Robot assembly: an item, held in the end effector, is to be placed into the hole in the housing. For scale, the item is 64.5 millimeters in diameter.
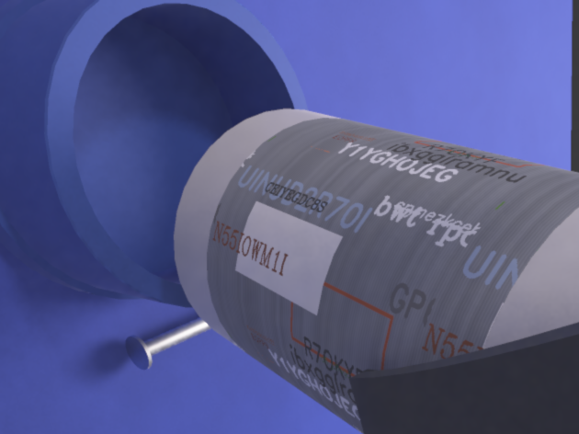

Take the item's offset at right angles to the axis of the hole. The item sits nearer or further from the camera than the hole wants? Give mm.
Further, 14.5 mm.
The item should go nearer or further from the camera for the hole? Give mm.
Nearer, 14.5 mm.
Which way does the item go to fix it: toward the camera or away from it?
Toward the camera, 14.5 mm.
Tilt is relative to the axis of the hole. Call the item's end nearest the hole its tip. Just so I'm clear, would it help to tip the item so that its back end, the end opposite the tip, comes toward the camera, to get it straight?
No
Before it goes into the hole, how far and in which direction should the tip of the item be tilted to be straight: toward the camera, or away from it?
10.1° toward the camera
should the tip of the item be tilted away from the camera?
no
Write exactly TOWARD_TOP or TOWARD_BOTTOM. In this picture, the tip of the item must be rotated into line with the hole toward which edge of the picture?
TOWARD_BOTTOM
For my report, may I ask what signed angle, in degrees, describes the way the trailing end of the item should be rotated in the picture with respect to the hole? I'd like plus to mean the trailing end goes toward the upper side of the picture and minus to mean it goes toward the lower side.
+9.7°
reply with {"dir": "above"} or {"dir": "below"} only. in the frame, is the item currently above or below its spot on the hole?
{"dir": "below"}
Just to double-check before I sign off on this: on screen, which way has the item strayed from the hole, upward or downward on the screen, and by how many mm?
Downward, 18.9 mm
